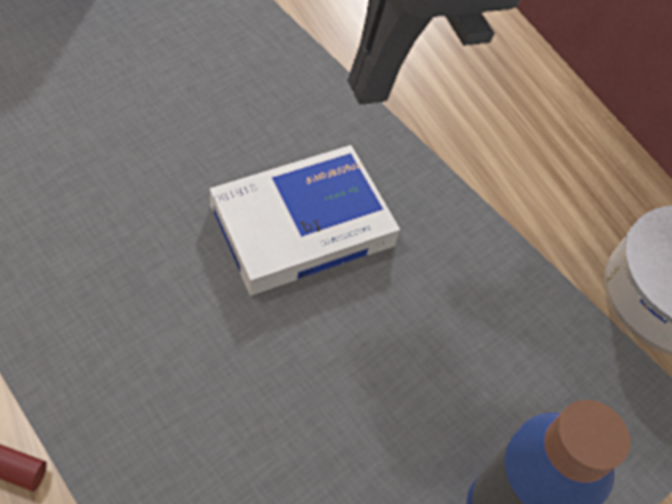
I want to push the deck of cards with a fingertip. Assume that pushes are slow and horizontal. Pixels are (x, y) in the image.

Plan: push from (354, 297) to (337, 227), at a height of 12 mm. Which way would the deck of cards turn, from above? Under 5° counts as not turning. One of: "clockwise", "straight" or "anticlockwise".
anticlockwise
